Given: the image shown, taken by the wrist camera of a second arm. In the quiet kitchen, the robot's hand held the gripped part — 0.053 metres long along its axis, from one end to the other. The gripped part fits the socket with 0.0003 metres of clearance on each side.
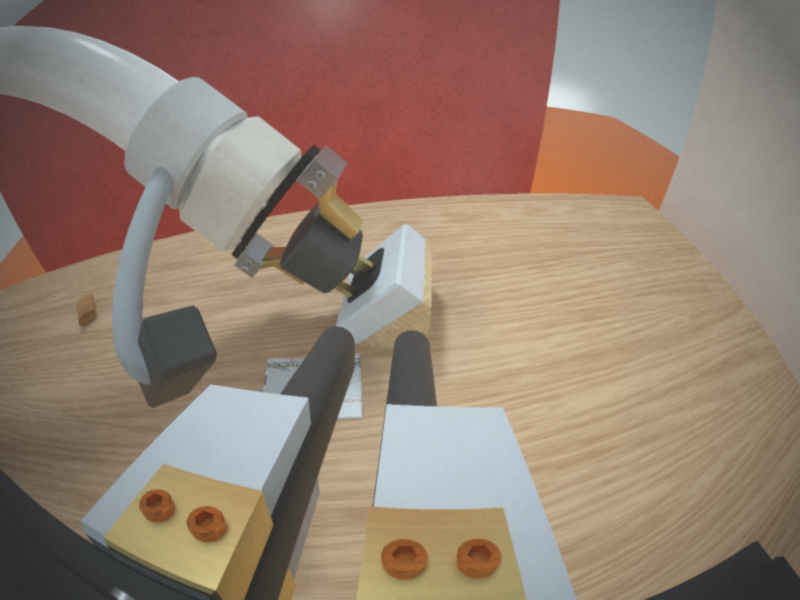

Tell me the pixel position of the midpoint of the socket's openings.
[365, 274]
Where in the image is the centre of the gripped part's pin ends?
[362, 274]
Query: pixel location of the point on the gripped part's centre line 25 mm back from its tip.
[333, 255]
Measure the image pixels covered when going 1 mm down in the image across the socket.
1.4
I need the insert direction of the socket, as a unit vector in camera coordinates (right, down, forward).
[0.72, 0.52, 0.47]
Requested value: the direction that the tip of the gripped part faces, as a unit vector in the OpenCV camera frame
[0.73, 0.47, 0.49]
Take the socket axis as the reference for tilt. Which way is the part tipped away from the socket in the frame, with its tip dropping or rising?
rising
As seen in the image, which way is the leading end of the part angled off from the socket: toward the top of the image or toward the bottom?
top
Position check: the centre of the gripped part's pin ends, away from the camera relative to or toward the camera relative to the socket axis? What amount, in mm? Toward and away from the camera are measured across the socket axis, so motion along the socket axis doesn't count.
2 mm toward
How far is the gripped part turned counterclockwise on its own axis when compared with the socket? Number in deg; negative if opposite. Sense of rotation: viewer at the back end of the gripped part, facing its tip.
0
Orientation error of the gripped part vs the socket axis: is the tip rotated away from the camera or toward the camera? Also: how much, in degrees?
2 degrees away
